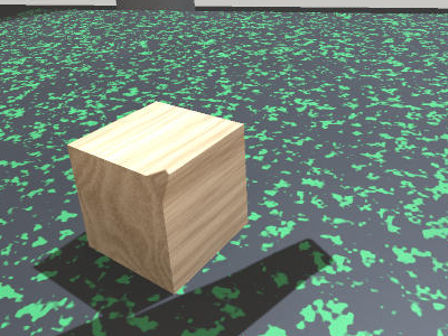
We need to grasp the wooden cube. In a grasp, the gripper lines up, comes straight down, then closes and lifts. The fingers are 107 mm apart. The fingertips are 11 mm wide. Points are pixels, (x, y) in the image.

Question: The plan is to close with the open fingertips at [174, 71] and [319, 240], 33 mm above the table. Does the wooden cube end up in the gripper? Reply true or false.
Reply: false
